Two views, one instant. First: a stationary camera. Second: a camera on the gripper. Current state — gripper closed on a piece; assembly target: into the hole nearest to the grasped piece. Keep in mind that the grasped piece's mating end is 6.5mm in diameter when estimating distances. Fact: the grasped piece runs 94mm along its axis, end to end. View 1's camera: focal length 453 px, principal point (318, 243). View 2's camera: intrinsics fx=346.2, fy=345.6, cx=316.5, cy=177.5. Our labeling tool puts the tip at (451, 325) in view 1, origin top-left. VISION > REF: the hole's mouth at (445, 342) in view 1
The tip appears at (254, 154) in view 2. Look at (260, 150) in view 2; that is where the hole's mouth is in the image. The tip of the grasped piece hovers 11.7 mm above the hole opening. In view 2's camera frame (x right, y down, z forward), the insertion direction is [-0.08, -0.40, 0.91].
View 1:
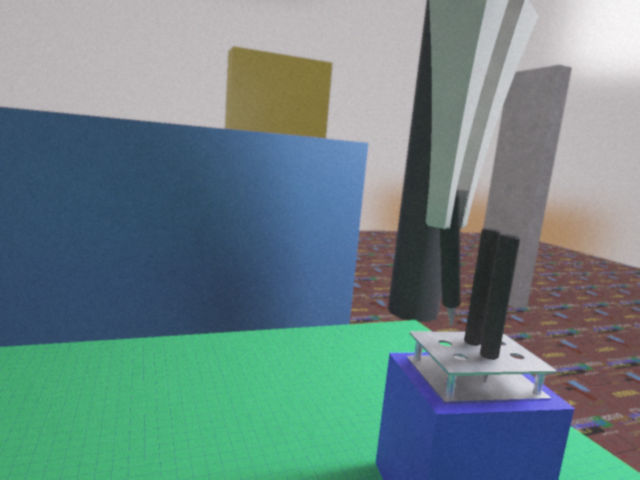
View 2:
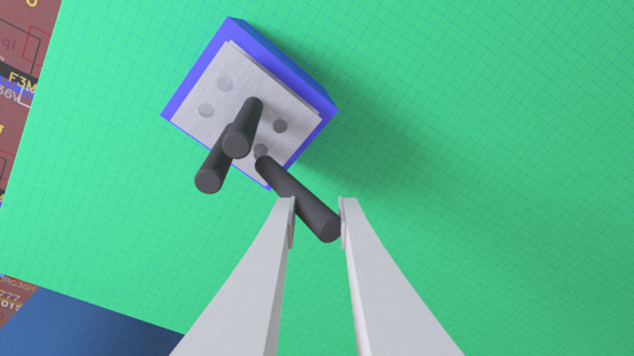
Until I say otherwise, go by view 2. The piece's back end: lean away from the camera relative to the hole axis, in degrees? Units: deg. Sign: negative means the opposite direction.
-7
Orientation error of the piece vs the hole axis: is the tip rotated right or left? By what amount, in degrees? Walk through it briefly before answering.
Tip at (254, 154)
50 mm back along its center line: (286, 186)
If it were straight, that would be at (244, 191)
The difference has a component of 39.9 px right
At about 2.19 px/mm, that's 39.9 / 2.19 = 18.2 mm
Its back end leans asin(18.2 / 50) = 21° that way, so its tip points left
So: Left, 21°
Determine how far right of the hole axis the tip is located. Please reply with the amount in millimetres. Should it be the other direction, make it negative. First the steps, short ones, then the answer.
Tip at (254, 154), hole at (260, 150)
Gap along the axis ≈ 11.7 mm
Pushed straight in, it lands at (255, 148)
Its miss has a component of 5.2 px left
Scale that way ≈ 1.64 px/mm
Offset = 5.2 / 1.64 = 3.2 mm
So: -3.2
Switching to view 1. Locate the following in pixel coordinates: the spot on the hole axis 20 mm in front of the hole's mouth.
(449, 313)
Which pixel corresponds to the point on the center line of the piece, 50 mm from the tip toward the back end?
(450, 260)
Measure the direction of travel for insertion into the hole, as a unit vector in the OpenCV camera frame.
[-0.09, 0.98, 0.20]
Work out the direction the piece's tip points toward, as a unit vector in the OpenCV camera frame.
[0.15, 0.86, 0.49]
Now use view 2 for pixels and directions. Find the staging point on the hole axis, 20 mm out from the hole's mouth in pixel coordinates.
(258, 161)
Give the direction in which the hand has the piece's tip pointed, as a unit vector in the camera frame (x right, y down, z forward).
[-0.45, -0.35, 0.82]
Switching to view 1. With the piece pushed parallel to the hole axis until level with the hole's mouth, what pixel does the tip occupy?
(448, 342)
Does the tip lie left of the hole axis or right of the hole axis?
Right
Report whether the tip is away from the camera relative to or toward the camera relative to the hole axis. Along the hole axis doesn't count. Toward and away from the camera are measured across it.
Away
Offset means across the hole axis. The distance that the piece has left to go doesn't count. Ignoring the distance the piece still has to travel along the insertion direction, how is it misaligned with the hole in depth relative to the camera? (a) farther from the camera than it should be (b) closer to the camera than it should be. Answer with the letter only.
a
